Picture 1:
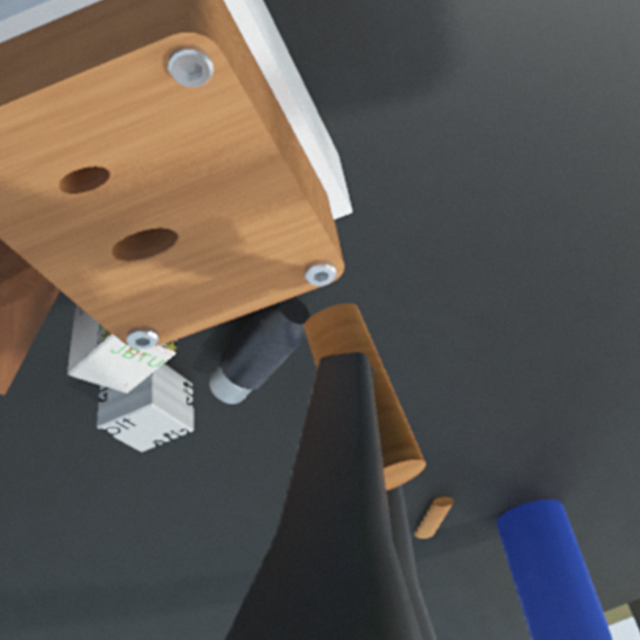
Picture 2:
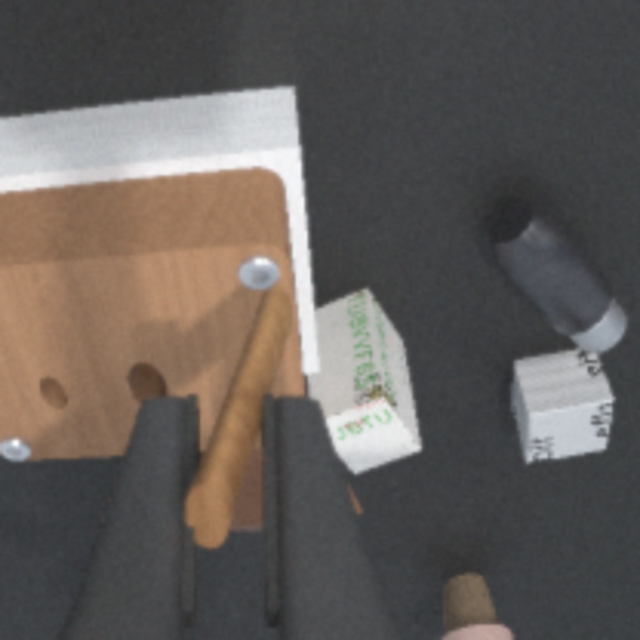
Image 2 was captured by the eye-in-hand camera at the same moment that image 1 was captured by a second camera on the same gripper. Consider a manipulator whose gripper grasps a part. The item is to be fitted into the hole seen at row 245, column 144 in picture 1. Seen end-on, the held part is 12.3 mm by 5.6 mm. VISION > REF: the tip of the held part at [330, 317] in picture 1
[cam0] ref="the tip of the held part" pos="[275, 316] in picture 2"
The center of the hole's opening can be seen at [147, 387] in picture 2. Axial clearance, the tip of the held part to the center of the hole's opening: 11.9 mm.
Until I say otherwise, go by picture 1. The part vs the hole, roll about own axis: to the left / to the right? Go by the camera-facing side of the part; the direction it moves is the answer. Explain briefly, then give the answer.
Across its tip, its midline runs from [304, 327] to [356, 307]
Matched to the hole, that would run from [306, 329] to [355, 305]
So it's rolled about 6° to the right
Final answer: Right
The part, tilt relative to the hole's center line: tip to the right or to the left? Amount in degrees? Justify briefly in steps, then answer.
Tip at [330, 317]
30 mm back along its center line: [367, 415]
If it were straight, that would be at [354, 442]
The difference has a component of 11.1 px to the right
At about 5.36 px/mm, that's 11.1 / 5.36 = 2.1 mm
Its back end leans asin(2.1 / 30) = 4° that way, so its tip points to the left
Final answer: 4° left
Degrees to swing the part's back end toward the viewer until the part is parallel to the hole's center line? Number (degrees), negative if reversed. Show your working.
If it were straight, the part would be seen about 53° from end-on
It's seen about 39° from end-on
Its back end leans 53 - 39 = 14° toward the viewer, so its tip points away from the viewer
Final answer: -14
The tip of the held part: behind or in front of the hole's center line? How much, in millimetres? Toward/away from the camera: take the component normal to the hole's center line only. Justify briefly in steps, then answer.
Picture 1: tip at [330, 317], hole at [144, 245]
Picture 2: tip at [275, 316], hole at [147, 387]
Let g be the gap along the axis, d the offset away from picture 1's camera, and s the offset to the right in picture 1
s ≈ 36.8 mm
In picture 1 it looks 13.6 mm out along the axis: 0.72 g + 0.69 d - 0.12 s = 13.6
In picture 2 it looks 19.5 mm across the axis (right is positive): 0.99 d + 0.16 s = 19.5
Solving: g = 11.8 mm, d = 13.7 mm
Final answer: 13.7 mm behind
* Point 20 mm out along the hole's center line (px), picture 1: [141, 324]
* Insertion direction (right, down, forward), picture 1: [-0.20, -0.73, 0.65]
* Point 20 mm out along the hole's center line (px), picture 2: [140, 469]
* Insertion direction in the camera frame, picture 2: [-0.02, -0.64, 0.77]
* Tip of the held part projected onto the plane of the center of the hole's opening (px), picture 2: [273, 267]
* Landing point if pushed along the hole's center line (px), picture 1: [323, 276]
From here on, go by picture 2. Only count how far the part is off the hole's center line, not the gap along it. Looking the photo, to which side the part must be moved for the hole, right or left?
Left
